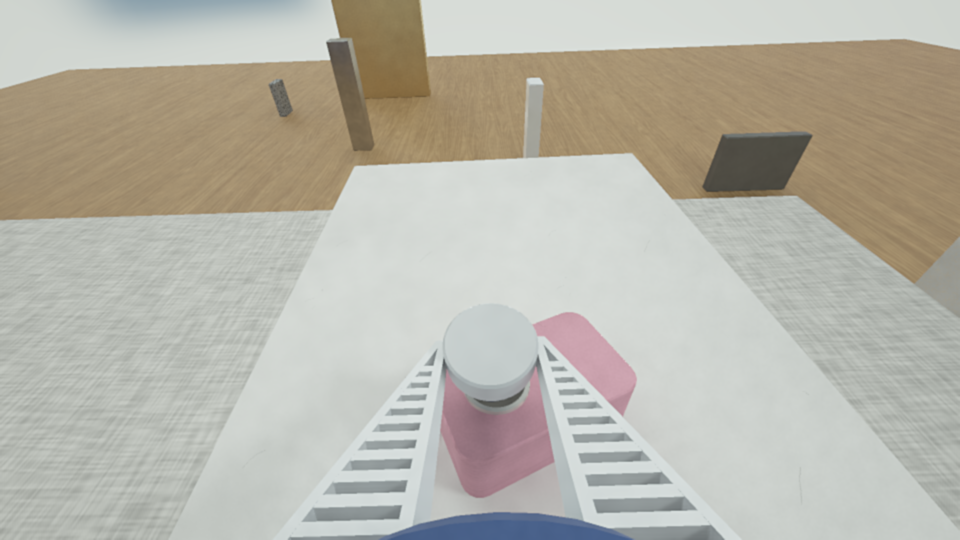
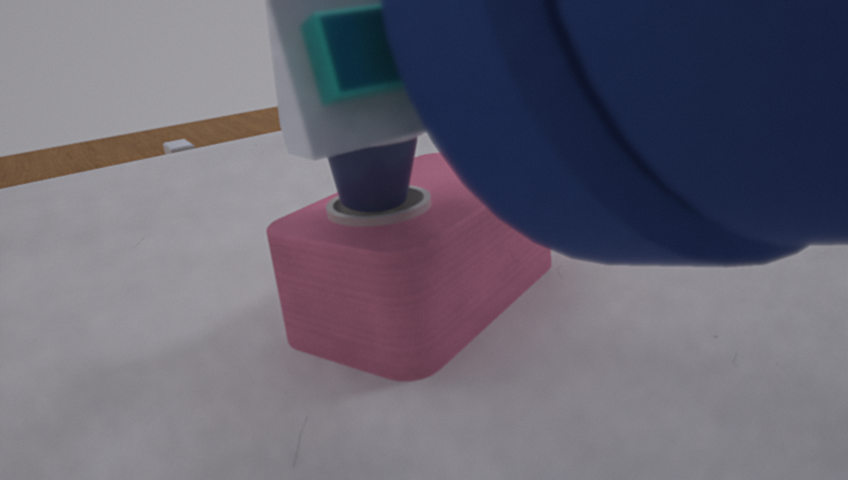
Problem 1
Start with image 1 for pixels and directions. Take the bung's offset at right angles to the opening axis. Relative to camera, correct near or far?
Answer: Far
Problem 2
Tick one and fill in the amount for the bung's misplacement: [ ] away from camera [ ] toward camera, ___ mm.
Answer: Toward camera, 1.2 mm
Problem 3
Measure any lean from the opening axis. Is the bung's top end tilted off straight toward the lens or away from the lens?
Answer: Toward the lens, 11 degrees.
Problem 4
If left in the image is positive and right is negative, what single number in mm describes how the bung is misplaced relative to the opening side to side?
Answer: +1.9 mm
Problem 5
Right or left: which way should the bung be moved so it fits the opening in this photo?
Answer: right
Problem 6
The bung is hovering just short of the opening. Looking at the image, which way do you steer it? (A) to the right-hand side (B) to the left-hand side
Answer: A
